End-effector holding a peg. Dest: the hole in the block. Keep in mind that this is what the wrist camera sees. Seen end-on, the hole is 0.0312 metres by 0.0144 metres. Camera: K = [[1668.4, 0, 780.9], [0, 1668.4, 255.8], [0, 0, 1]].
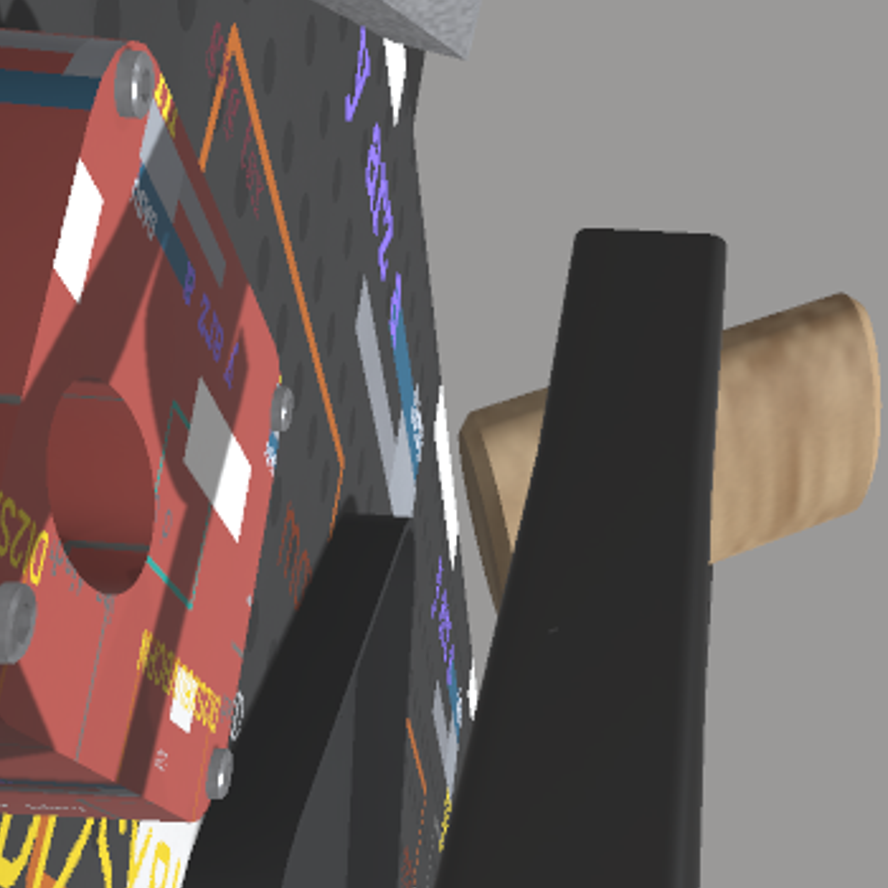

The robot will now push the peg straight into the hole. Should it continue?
No. Swing the peg's back end 23° toward the bottom of the picture and 10° toward the viewer, pivoting on its leading end. Roll it 21° anticlockwise, as seen from its back end. Move the peg 1.4 mm toward the top of the picture and 10.3 mm toward the viewer. Then slide it straight in.
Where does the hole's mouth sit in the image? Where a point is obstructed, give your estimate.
[106, 490]
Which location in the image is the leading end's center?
[482, 533]
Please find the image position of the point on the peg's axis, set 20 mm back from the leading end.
[702, 457]
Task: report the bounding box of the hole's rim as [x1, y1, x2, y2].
[47, 376, 154, 595]
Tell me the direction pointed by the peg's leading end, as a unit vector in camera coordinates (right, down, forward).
[-0.91, 0.28, -0.30]
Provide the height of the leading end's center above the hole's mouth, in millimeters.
27.9
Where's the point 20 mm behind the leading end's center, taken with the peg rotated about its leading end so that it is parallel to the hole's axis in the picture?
[719, 549]
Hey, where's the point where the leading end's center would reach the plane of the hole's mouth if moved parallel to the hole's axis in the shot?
[140, 510]
